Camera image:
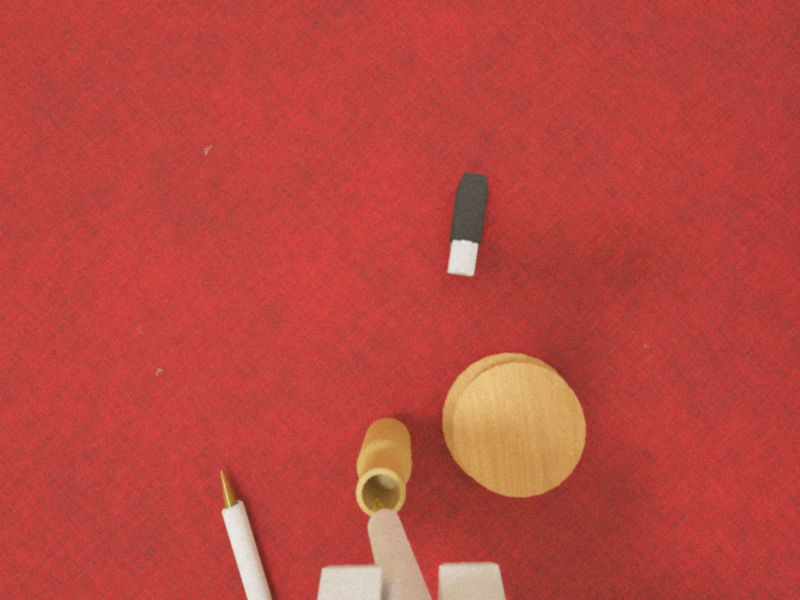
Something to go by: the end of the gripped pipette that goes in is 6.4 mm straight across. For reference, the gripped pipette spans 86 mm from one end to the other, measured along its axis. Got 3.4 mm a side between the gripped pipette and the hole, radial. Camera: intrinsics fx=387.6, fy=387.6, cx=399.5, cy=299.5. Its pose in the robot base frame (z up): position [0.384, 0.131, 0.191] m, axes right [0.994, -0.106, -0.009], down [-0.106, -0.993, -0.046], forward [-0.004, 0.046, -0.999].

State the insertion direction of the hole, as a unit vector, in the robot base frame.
[0.00, 0.00, -1.00]

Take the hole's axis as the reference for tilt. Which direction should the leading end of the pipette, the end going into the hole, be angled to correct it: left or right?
right

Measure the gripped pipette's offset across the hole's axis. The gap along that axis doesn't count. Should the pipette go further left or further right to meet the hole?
right

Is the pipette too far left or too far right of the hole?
left

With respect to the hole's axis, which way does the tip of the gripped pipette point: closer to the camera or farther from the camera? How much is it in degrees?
Farther, 4°

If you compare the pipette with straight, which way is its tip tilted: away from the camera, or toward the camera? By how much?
Away from the camera, 4 degrees

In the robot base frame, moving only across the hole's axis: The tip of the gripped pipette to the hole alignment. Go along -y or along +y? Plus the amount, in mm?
-y, 0.1 mm

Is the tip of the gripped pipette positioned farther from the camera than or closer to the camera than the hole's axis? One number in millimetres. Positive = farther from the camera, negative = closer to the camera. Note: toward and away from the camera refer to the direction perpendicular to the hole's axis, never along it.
+0.2

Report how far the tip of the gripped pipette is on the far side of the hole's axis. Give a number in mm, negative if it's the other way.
+0.2
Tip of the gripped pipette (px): [376, 499]
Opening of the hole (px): [380, 493]
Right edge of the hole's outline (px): [399, 496]
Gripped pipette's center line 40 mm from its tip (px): [398, 573]
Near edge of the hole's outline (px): [383, 474]
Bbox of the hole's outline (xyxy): [361, 473, 400, 513]
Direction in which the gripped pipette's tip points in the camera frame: [-0.19, 0.09, 0.98]
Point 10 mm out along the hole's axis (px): [378, 508]
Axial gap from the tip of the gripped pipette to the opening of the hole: 4.4 mm
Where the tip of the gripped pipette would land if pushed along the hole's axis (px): [377, 493]
